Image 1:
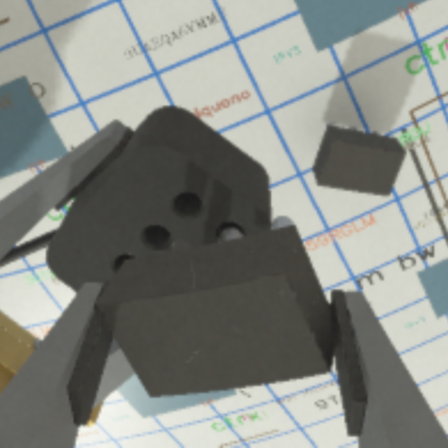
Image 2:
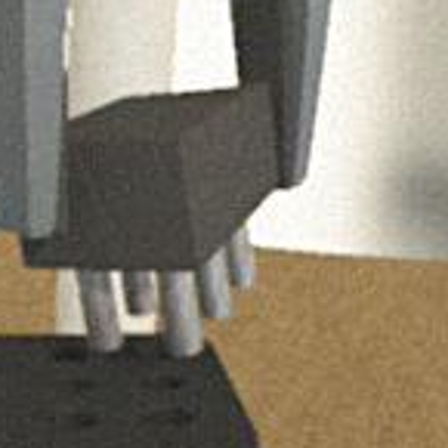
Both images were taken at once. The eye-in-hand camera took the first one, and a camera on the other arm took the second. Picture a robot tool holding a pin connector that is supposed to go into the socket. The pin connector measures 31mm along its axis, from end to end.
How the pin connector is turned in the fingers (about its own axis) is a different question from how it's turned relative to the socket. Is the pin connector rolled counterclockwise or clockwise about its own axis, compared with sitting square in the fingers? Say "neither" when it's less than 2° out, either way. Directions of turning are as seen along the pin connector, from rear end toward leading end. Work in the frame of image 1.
Counterclockwise
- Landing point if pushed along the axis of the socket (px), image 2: x=178, y=351
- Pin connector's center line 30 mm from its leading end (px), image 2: x=148, y=119
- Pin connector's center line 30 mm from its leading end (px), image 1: x=212, y=340
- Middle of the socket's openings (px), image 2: x=115, y=381
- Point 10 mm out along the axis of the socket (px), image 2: x=114, y=314

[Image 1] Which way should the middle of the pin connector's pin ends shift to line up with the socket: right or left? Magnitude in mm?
Left, 14.6 mm

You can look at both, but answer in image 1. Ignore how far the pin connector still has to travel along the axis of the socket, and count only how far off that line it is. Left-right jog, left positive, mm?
14.6 mm
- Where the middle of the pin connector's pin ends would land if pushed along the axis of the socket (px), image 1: x=241, y=243

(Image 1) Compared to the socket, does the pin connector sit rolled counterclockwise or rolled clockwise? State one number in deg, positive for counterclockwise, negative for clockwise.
-29

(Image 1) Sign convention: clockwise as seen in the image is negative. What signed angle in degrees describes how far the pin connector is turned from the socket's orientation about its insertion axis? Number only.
-29

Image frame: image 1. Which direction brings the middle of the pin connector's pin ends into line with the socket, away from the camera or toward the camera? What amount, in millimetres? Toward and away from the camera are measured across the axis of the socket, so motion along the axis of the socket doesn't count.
Away, 4.3 mm

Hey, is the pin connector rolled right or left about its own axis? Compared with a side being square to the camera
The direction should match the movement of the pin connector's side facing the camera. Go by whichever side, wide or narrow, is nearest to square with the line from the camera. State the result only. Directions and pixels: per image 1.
Left
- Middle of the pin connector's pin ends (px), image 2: x=178, y=312

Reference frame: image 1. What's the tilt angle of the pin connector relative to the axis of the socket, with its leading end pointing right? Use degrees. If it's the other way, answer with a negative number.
9

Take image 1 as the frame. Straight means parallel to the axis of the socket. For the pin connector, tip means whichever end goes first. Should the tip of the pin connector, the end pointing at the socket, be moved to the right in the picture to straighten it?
No
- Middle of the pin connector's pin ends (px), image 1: x=241, y=258
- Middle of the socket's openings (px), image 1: x=177, y=251
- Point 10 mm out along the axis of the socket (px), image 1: x=172, y=275

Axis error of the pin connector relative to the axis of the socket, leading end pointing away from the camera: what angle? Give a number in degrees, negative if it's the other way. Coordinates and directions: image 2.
5

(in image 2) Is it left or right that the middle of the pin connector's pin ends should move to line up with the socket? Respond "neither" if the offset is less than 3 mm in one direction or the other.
Left
